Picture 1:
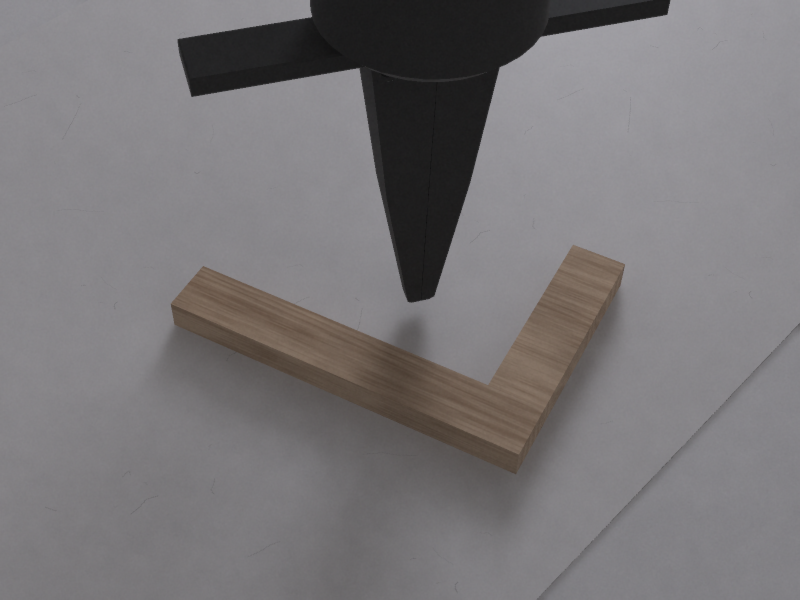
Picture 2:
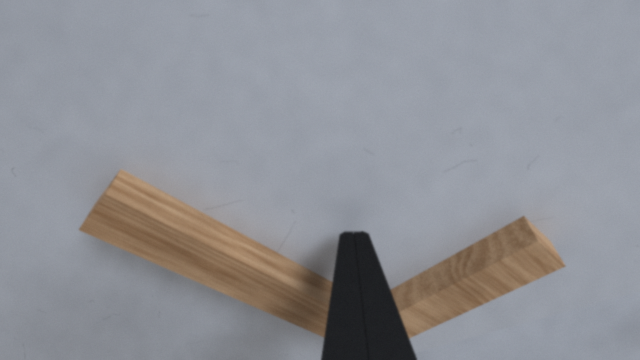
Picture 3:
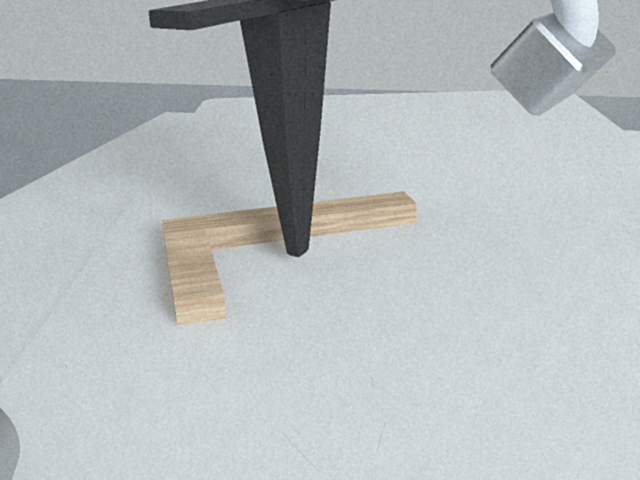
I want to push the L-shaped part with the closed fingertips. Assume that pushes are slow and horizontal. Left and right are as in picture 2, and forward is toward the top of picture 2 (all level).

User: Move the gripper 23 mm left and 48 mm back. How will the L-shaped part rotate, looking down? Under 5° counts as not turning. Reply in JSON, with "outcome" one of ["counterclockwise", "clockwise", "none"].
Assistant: {"outcome": "counterclockwise"}

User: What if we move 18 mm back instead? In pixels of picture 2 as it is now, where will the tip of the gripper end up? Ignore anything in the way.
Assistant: (350, 269)
